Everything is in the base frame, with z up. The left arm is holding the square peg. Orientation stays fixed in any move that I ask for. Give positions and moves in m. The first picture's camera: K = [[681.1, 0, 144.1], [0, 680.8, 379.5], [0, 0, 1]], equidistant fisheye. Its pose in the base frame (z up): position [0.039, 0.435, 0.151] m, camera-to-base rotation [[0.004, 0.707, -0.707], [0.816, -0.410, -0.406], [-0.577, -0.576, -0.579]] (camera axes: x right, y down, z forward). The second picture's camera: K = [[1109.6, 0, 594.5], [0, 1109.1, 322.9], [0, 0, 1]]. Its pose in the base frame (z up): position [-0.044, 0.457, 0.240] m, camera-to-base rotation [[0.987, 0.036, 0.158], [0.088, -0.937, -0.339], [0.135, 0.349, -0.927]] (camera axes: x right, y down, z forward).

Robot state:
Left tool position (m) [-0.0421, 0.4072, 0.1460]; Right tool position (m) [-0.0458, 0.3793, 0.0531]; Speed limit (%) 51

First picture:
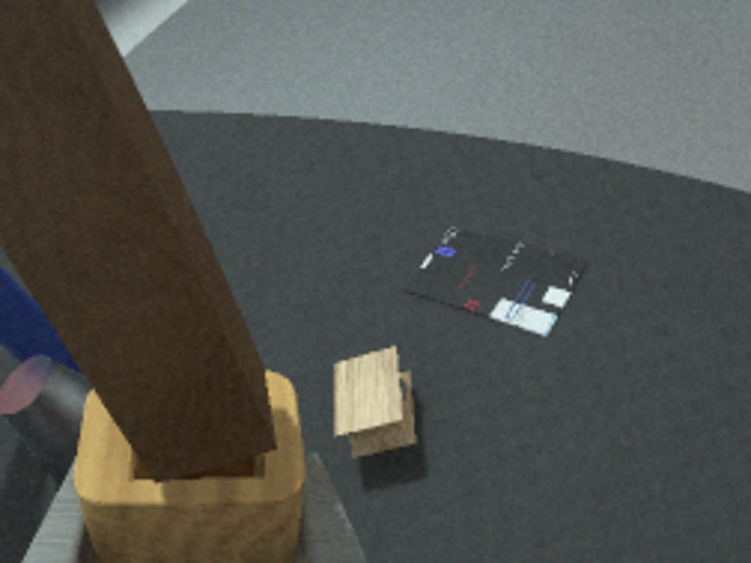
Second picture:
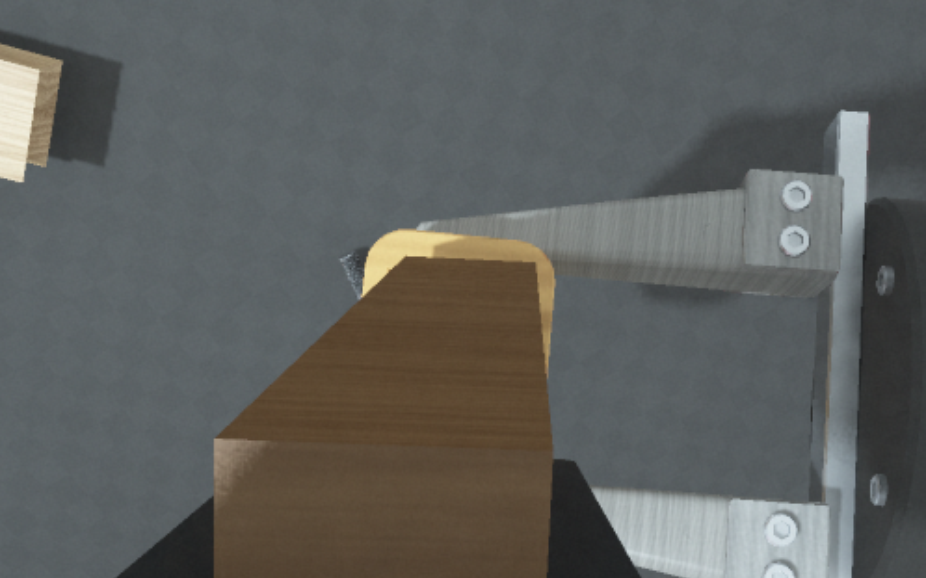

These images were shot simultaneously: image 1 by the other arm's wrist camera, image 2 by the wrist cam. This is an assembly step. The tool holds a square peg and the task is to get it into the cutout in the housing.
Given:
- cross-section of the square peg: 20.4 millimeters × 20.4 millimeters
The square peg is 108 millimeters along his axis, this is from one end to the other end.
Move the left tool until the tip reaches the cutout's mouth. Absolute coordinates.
[-0.0446, 0.4029, 0.1435]
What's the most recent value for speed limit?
51%
